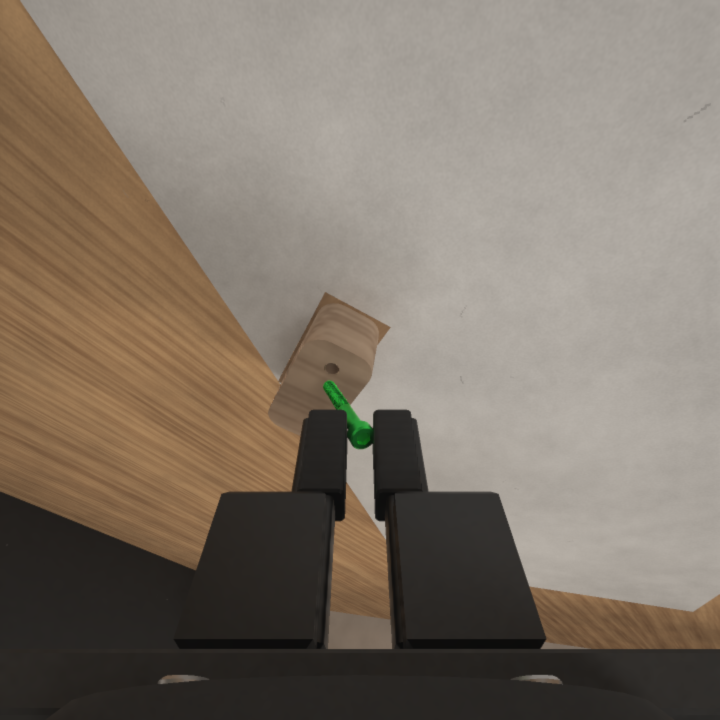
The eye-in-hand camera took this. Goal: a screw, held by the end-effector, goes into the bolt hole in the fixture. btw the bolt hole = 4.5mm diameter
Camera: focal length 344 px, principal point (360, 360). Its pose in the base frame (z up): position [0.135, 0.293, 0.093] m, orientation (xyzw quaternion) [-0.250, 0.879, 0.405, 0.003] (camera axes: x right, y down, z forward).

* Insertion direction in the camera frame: [0.14, -0.63, 0.77]
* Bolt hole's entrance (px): (331, 369)
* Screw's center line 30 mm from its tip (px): (359, 433)

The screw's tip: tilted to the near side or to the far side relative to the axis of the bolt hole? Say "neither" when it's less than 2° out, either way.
Far side

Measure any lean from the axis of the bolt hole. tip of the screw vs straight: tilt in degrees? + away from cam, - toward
+28°
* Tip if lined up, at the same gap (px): (329, 377)

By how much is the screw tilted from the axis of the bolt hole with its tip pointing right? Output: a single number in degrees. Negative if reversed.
-20

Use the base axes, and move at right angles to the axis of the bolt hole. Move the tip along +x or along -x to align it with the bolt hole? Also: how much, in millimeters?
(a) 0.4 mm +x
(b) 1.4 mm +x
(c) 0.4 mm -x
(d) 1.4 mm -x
b
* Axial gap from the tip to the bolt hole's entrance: 4.1 mm
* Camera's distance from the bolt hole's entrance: 11.0 cm
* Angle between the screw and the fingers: 28°
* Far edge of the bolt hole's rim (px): (330, 374)
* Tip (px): (328, 385)
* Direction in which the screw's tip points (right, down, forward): [-0.33, -0.31, 0.89]

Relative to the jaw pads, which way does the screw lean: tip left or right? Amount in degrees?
Left, 19°
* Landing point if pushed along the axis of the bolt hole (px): (331, 377)

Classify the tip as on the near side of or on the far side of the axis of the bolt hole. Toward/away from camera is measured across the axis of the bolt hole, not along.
Far side

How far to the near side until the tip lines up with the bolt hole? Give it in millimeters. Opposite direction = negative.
+3.4

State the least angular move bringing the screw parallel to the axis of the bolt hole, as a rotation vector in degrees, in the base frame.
[-30, 15, 2]
